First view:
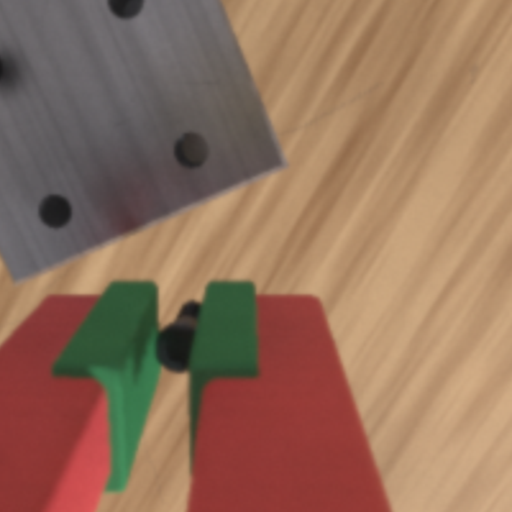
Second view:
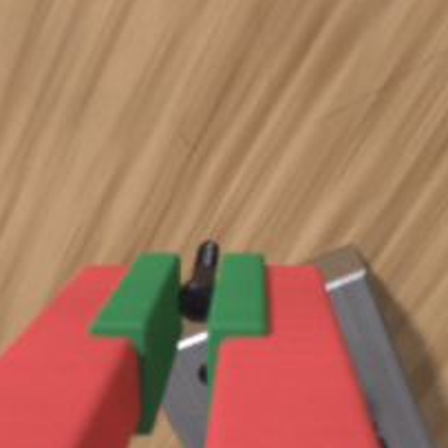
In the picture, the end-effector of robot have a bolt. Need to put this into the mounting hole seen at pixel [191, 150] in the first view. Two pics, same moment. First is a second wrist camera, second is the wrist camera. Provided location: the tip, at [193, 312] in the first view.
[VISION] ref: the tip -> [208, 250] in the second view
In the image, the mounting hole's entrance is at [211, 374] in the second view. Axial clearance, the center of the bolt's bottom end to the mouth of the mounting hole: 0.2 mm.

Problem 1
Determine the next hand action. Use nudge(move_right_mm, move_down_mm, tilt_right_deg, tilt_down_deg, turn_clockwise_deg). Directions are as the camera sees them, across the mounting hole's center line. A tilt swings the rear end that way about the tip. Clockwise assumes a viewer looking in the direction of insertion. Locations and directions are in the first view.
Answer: nudge(0.0, -24.0, 0, 3, 0)
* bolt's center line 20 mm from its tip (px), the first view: [181, 343]
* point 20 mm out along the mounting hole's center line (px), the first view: [178, 156]
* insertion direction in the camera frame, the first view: [0.03, -0.25, 0.97]
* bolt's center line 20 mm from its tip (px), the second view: [199, 296]
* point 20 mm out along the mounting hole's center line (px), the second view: [203, 433]
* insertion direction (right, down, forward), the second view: [0.03, -0.33, 0.94]
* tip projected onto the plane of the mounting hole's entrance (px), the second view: [209, 250]
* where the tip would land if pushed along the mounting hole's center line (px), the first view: [193, 311]
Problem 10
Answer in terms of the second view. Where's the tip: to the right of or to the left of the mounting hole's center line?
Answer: left
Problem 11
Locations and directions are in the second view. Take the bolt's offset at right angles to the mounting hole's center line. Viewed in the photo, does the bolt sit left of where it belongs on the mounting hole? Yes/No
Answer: Yes
